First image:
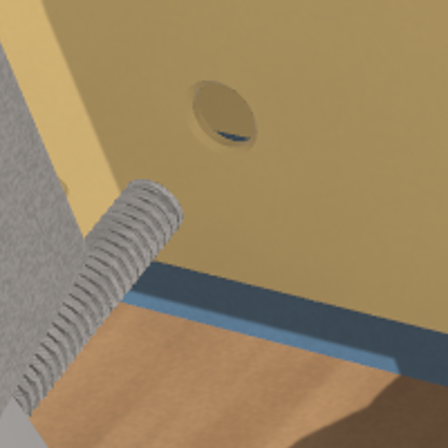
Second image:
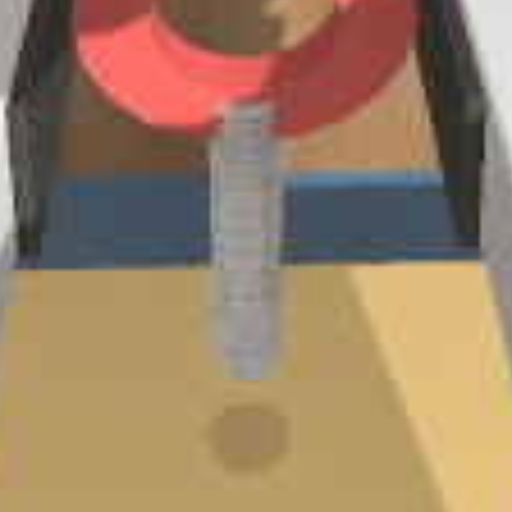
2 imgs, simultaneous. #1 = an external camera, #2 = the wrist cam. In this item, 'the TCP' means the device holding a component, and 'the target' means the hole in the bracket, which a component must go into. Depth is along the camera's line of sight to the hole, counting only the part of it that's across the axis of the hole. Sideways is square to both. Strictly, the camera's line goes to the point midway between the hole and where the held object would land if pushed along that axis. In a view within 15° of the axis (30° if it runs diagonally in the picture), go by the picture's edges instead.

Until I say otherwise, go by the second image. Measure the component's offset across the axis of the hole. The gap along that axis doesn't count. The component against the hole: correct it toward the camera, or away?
toward the camera
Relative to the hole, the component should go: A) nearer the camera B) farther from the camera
A
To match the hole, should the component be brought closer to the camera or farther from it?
Closer
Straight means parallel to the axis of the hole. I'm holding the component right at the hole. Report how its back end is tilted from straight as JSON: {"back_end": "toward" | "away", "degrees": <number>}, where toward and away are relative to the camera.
{"back_end": "away", "degrees": 10}
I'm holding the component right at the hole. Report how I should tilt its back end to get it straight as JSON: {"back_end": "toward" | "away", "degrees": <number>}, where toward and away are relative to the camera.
{"back_end": "toward", "degrees": 10}
